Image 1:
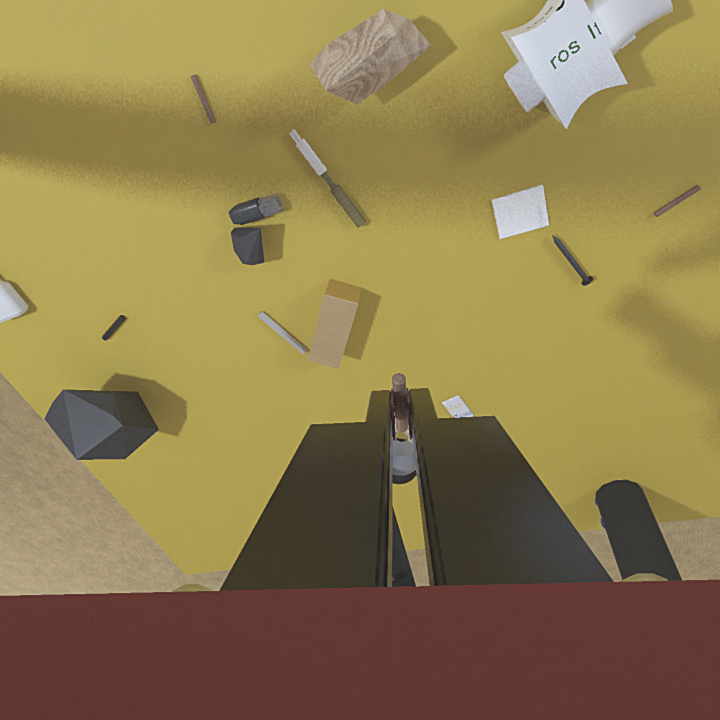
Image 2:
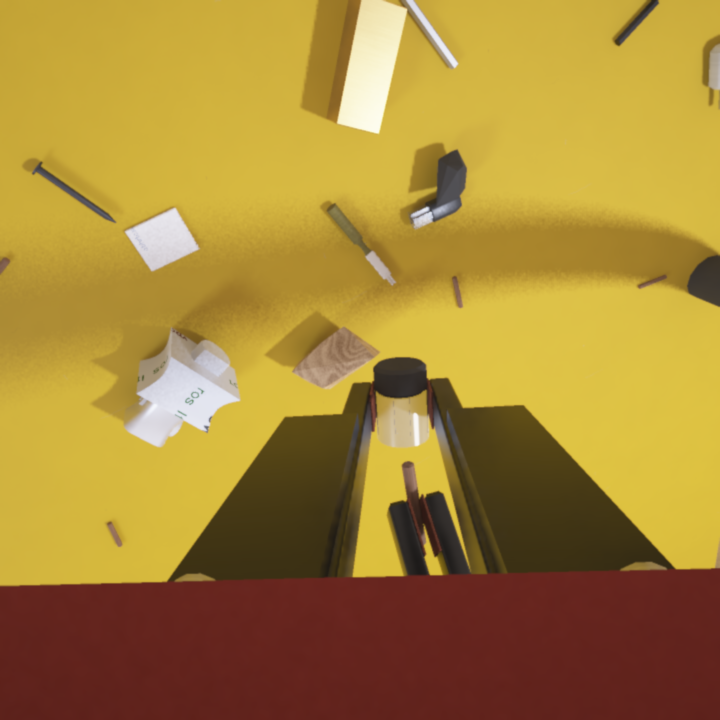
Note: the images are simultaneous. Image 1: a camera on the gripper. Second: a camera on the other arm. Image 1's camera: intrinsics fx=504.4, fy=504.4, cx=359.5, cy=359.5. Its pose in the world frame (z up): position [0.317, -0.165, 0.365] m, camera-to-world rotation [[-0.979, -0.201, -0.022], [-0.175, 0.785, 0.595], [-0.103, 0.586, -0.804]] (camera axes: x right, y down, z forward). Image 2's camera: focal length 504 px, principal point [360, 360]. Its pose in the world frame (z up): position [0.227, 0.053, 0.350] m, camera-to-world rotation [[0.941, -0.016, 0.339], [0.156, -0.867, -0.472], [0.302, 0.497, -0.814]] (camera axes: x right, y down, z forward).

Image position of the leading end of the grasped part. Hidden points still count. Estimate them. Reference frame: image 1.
[402, 427]
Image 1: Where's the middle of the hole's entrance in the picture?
[401, 435]
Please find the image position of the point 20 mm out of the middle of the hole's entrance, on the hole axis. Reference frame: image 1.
[405, 403]
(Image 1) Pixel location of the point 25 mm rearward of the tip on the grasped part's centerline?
[399, 386]
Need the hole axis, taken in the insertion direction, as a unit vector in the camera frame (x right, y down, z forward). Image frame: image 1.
[0.00, 0.62, 0.79]
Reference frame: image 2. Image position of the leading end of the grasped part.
[407, 463]
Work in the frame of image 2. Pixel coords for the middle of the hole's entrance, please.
[403, 436]
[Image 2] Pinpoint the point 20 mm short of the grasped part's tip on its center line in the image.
[416, 518]
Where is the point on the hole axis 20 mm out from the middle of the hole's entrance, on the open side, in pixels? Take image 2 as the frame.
[405, 491]
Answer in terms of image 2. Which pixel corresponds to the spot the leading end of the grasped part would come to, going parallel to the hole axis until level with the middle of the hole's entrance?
[406, 438]
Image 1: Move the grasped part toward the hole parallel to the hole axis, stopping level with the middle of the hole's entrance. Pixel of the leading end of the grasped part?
[400, 440]
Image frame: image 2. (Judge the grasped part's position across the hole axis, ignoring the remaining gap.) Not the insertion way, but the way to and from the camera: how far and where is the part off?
1.9 mm too close to the camera
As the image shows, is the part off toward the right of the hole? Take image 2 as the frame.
Yes
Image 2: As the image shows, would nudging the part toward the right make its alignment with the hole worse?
Yes
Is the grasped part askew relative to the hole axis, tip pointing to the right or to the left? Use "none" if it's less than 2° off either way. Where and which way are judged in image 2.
left
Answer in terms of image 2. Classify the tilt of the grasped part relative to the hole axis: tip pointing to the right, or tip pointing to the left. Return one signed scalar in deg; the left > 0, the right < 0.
6
